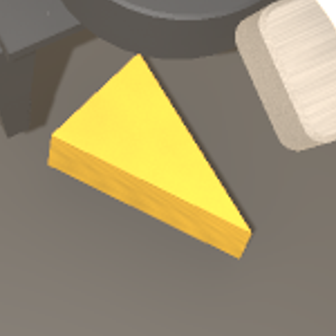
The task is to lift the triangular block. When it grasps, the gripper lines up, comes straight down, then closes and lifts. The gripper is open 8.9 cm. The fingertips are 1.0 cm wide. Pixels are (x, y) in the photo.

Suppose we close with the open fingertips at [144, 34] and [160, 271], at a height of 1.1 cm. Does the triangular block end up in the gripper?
Yes.
